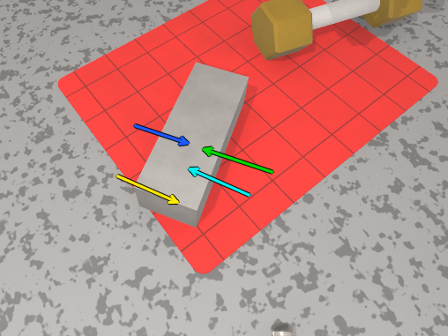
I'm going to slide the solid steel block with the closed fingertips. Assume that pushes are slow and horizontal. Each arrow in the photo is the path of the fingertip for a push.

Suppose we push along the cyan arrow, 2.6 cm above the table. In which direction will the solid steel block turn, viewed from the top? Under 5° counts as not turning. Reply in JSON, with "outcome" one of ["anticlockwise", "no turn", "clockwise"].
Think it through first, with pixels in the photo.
The push goes from [249, 194] to [190, 169].
In the photo, it goes mostly left.
The center of mass is at [196, 139].
The push's line passes below the center of mass.
Pushing left, below the center of mass, turns it clockwise.
Answer: {"outcome": "clockwise"}
